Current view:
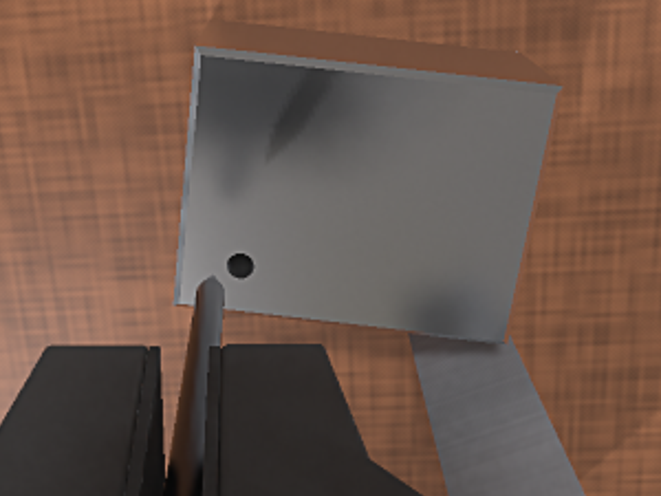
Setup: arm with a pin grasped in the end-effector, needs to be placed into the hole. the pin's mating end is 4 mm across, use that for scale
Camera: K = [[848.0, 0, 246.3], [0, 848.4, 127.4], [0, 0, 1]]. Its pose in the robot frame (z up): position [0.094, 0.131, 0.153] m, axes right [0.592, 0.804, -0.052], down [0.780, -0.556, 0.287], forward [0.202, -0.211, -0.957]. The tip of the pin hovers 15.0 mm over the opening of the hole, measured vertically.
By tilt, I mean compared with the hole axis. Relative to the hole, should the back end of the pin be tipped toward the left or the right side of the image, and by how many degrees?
Toward the left side, 2 degrees
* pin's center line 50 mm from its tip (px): x=185, y=494
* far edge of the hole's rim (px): x=238, y=278
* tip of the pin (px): x=212, y=276
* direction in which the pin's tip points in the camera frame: [0.01, -0.22, 0.98]
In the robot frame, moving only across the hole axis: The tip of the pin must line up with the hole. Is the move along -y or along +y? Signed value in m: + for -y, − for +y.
0.0008
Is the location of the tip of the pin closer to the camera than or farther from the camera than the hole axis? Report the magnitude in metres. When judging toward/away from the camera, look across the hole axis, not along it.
closer, 0.0050 m
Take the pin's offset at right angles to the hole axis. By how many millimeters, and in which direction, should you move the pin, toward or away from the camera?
5.0 mm away from the camera
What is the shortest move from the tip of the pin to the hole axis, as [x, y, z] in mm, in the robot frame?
[6.3, -0.8, 0.0]
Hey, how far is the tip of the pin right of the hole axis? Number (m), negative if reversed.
-0.0040
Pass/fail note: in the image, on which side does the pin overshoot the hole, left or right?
Left
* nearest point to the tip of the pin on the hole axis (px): x=234, y=311
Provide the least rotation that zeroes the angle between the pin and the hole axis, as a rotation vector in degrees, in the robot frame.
[5, 2, 0]
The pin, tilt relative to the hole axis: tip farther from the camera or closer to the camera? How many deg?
farther, 5°
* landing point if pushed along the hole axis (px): x=221, y=234
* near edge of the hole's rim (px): x=242, y=253
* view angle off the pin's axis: 23°
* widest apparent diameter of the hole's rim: 28 px
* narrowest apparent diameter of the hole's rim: 25 px
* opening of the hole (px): x=240, y=266
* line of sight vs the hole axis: 26°
